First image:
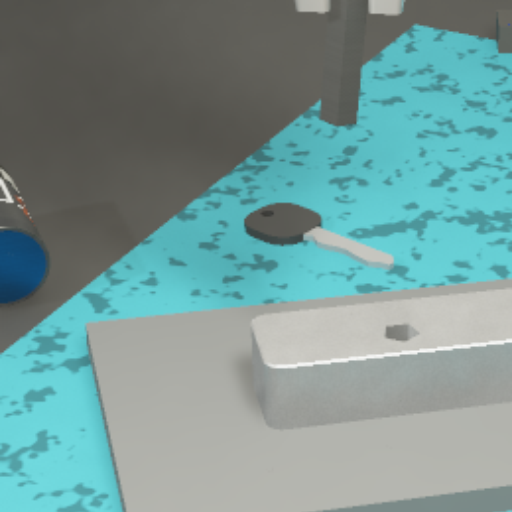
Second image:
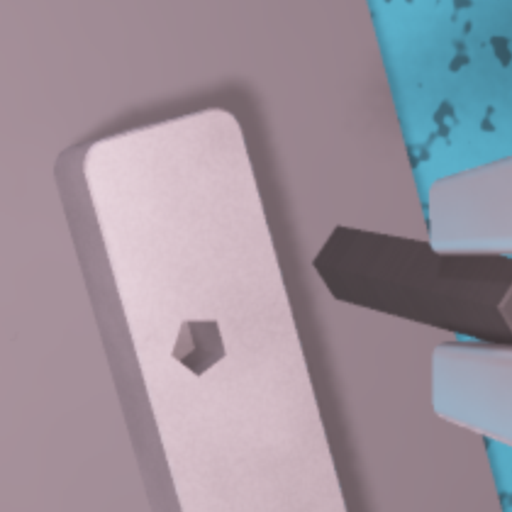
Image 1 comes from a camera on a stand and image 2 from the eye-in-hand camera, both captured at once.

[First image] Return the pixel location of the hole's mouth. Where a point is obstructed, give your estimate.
(400, 332)

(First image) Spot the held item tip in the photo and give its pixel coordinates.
(338, 119)

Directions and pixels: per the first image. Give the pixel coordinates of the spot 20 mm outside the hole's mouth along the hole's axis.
(400, 267)

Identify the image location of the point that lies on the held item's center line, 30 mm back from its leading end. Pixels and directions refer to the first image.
(348, 9)

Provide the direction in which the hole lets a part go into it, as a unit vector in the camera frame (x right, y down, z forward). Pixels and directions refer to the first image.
[-0.08, 0.88, 0.48]

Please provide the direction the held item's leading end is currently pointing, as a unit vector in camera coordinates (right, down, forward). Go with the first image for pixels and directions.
[-0.16, 0.88, 0.44]

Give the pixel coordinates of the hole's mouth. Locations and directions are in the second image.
(199, 345)

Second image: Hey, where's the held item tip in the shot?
(345, 261)

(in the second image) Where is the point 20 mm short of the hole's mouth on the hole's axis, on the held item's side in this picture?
(244, 354)

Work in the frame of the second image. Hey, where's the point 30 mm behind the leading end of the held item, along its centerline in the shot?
(473, 290)

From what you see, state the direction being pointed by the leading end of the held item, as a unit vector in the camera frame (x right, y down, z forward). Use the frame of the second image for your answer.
[-0.41, -0.08, 0.91]

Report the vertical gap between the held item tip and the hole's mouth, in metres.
0.0641 m

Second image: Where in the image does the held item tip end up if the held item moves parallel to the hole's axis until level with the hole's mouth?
(176, 254)

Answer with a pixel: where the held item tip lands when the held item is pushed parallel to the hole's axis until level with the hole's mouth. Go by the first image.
(341, 338)

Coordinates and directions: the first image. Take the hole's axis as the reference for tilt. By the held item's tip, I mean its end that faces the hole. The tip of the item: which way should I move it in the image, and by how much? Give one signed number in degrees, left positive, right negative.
-5.3°

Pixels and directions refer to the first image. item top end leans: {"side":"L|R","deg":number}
{"side":"R","deg":5.3}

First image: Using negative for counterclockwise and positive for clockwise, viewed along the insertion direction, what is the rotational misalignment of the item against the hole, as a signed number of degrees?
+16.1°

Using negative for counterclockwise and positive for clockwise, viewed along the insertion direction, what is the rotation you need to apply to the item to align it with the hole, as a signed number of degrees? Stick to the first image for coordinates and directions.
-16.1°

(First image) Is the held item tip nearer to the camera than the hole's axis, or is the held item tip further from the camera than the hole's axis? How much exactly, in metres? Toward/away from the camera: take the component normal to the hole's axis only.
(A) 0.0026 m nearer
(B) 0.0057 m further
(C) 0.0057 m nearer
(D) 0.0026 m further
A

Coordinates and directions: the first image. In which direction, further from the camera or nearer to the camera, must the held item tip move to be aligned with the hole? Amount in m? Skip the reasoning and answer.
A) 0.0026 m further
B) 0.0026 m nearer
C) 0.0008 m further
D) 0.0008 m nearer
A

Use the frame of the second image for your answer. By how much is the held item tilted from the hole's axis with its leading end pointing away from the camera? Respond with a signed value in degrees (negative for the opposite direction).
-2.5

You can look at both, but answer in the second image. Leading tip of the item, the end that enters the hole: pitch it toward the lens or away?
Away
